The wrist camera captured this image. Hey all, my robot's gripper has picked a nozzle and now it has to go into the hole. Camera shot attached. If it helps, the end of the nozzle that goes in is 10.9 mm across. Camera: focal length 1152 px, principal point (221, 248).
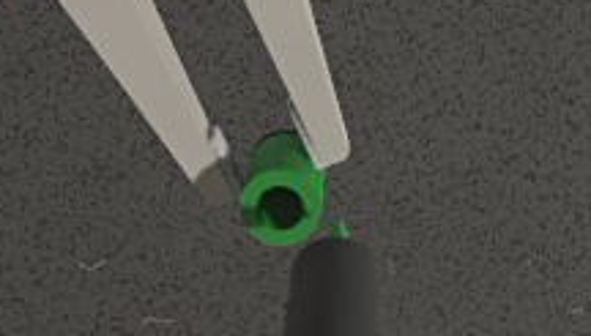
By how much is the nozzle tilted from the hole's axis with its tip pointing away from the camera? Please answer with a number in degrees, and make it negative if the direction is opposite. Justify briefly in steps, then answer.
If it were straight, the nozzle would be seen about 23° from end-on
It's seen about 26° from end-on
Its tail end leans 26 - 23 = 3° further from the camera, so its tip points nearer to the camera
Final answer: -3
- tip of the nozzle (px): (338, 223)
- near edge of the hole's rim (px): (282, 185)
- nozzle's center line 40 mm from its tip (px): (333, 312)
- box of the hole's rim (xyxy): [255, 185, 304, 230]
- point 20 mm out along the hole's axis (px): (274, 244)
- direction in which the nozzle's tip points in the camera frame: [0.11, -0.45, 0.89]
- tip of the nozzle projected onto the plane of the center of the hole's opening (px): (338, 214)
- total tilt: 2 degrees
